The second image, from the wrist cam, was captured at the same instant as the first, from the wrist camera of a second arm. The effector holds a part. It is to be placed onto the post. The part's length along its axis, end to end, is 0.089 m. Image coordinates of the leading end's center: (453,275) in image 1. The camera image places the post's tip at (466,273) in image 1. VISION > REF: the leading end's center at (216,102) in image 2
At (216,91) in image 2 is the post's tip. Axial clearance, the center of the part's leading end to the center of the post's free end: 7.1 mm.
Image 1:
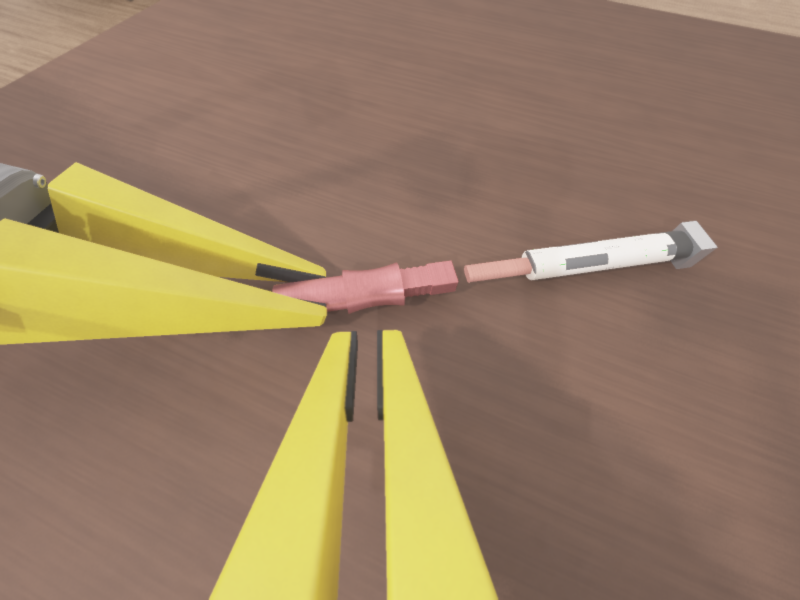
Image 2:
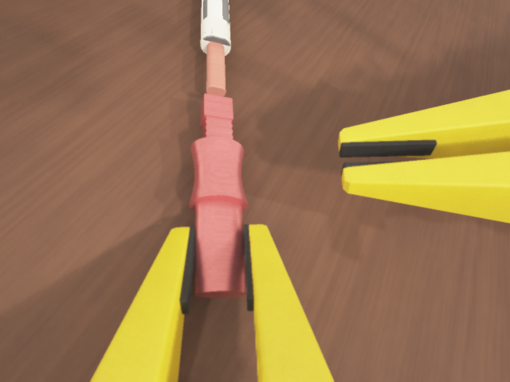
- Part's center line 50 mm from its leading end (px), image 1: (355,290)
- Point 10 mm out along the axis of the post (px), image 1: (448,276)
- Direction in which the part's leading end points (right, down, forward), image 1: [0.98, -0.15, 0.12]
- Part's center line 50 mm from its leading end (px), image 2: (218,195)
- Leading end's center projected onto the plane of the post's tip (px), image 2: (216,92)
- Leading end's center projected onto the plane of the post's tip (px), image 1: (466,274)
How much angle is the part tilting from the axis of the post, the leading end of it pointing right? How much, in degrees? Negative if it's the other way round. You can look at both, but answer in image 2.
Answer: -1
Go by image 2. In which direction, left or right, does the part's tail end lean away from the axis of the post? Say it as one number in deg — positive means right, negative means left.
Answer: 1
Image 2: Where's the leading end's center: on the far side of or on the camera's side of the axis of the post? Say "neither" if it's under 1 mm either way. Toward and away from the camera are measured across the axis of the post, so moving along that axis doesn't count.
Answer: neither
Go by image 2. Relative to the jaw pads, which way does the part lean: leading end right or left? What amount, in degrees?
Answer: Left, 1°
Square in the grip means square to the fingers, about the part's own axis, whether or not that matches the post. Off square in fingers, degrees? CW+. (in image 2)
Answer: +16°
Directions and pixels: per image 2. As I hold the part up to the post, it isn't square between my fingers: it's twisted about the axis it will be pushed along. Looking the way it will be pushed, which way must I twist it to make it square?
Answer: Counterclockwise
